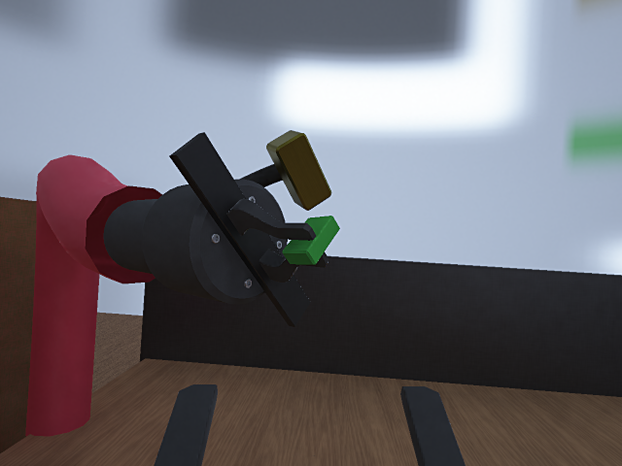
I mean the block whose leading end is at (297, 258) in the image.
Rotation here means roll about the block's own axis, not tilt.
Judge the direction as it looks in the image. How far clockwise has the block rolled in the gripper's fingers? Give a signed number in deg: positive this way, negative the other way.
-5

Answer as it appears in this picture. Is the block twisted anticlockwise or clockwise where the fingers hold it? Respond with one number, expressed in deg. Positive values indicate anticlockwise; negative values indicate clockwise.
5
